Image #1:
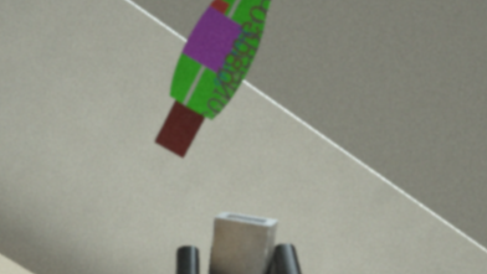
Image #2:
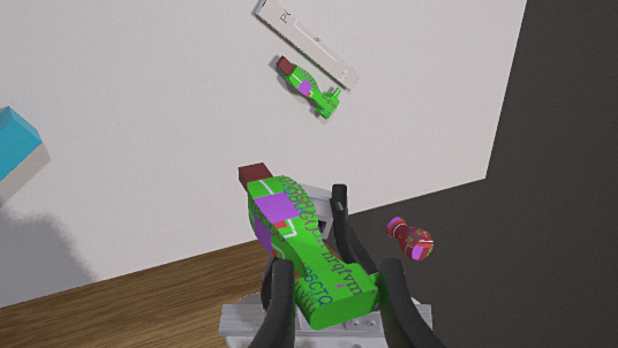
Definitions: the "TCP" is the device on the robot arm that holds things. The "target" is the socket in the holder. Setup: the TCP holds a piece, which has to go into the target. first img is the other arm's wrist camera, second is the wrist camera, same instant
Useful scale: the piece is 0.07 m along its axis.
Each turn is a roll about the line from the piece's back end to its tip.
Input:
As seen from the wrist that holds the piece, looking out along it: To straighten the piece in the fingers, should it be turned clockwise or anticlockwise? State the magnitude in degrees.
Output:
anticlockwise, 2.8°
